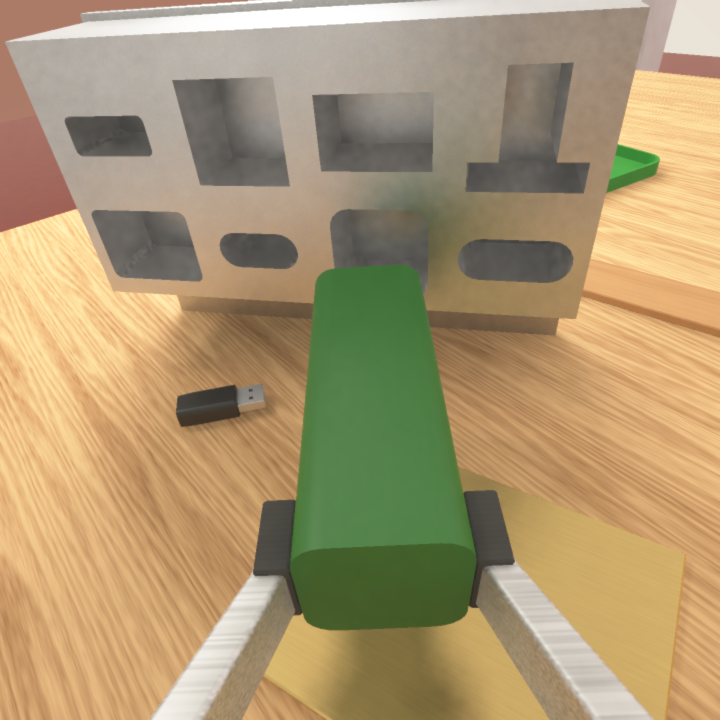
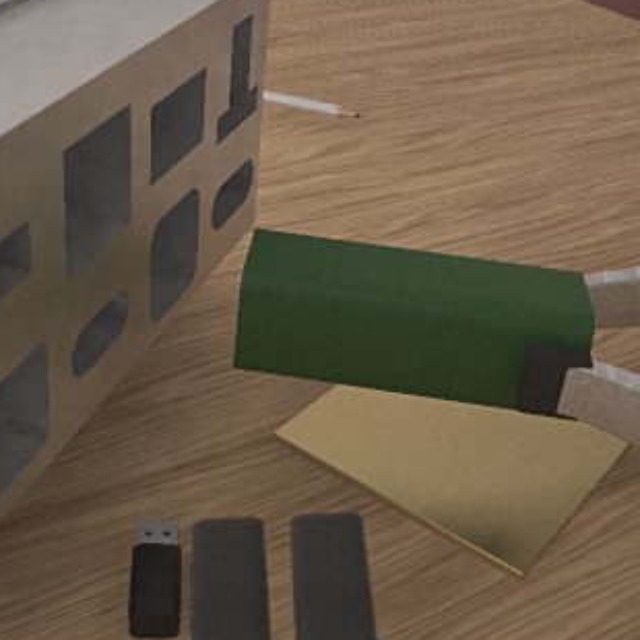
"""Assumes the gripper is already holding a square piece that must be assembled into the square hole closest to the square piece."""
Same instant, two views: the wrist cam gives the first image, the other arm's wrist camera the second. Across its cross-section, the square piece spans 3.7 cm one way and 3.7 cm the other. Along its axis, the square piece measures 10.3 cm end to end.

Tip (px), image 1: (369, 311)
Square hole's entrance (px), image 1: (379, 256)
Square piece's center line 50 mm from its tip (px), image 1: (374, 410)
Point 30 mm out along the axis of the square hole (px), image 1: (364, 297)
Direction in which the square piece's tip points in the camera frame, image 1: [-0.02, -0.65, 0.76]
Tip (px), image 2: (245, 297)
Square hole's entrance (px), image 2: (175, 255)
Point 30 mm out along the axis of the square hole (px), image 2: (262, 276)
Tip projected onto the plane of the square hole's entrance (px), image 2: (174, 279)
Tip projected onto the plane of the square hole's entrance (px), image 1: (381, 276)
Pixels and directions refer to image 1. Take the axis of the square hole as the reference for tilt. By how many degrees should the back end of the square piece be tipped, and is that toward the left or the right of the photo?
12.6°, toward the left.
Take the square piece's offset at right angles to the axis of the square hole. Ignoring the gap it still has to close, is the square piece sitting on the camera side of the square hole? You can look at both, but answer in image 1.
No
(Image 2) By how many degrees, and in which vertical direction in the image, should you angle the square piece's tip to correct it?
5.9° up
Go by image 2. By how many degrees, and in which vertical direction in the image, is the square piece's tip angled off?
5.9° down
